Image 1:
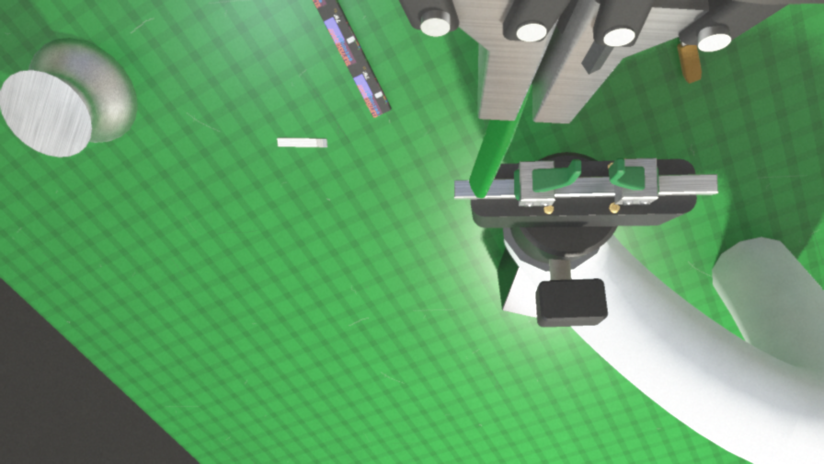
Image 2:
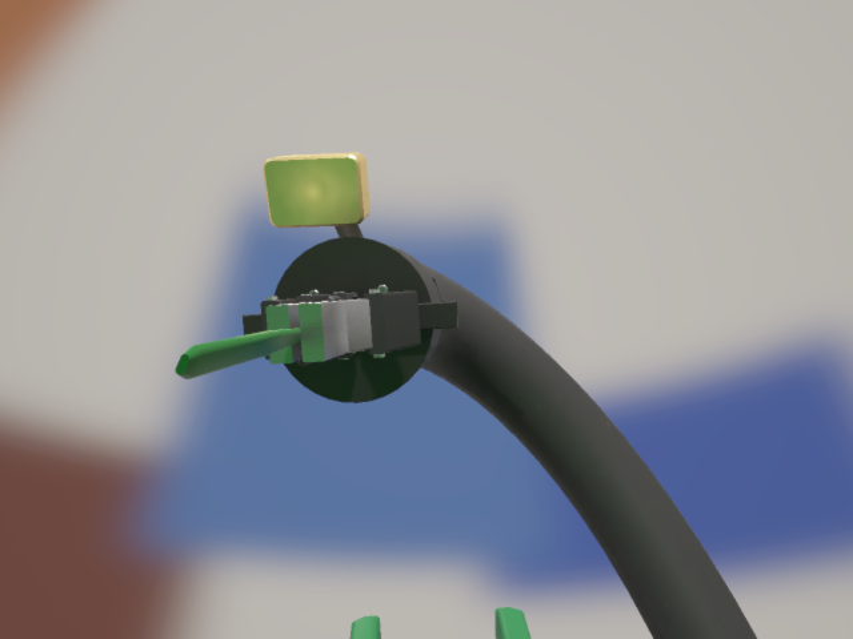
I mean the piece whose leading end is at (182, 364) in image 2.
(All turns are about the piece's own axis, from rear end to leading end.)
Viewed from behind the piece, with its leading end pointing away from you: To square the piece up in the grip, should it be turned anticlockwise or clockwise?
clockwise

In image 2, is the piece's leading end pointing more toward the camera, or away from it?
toward

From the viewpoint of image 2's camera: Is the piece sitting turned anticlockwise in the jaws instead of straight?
no
